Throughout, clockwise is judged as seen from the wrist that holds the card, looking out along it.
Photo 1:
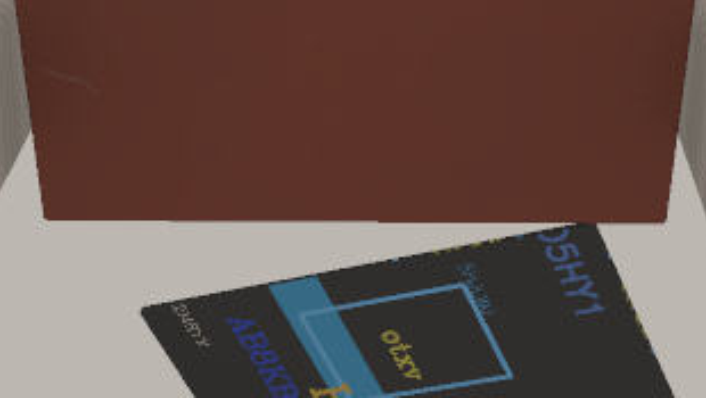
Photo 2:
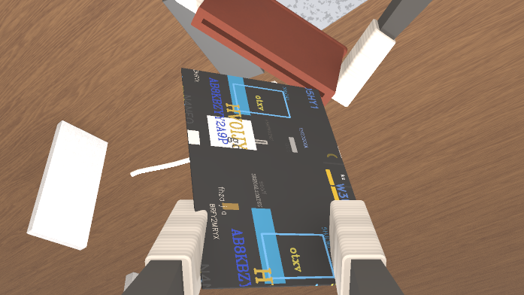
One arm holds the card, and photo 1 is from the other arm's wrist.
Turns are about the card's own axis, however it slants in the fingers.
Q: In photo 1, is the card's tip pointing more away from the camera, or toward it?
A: Toward
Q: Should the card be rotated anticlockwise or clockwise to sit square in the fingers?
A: Anticlockwise
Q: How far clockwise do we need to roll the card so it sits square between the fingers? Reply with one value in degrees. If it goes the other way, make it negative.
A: -20
